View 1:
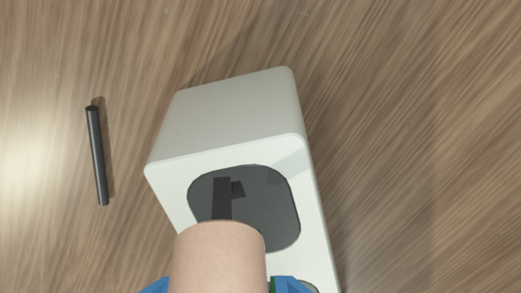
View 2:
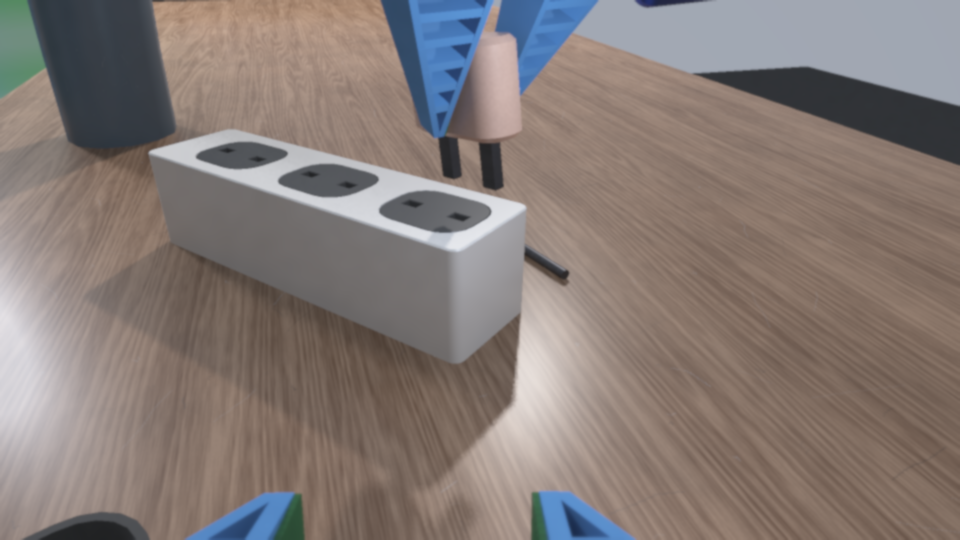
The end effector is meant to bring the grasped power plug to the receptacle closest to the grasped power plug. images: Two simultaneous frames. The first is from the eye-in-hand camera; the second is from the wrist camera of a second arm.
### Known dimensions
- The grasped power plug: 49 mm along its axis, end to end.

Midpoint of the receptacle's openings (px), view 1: (245, 215)
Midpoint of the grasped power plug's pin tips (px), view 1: (225, 212)
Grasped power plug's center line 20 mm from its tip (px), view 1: (224, 283)
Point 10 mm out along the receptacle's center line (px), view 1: (245, 240)
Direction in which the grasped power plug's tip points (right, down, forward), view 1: [-0.06, -0.66, 0.75]
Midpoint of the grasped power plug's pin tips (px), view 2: (472, 182)
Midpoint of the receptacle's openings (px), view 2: (435, 209)
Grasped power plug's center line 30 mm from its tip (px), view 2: (463, 96)
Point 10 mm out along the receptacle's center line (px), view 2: (434, 184)
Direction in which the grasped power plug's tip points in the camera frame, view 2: [0.10, 0.89, 0.44]
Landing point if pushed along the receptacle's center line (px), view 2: (472, 219)
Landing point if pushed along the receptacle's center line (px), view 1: (229, 177)
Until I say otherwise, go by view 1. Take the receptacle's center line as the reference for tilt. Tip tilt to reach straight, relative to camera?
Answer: 6° away from the camera.
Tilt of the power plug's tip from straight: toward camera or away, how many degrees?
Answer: Toward, 6°
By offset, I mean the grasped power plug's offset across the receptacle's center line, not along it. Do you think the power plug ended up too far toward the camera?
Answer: Yes
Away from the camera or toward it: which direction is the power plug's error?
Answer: Toward the camera.
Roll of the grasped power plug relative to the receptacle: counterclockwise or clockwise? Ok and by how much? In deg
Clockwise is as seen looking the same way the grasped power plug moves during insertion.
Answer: Clockwise, 14 degrees
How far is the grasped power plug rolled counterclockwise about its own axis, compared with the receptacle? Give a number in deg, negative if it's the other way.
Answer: -14
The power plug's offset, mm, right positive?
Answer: -5.9 mm
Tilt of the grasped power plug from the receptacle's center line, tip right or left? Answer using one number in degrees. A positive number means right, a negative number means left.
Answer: -3
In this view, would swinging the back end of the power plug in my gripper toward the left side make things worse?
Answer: No
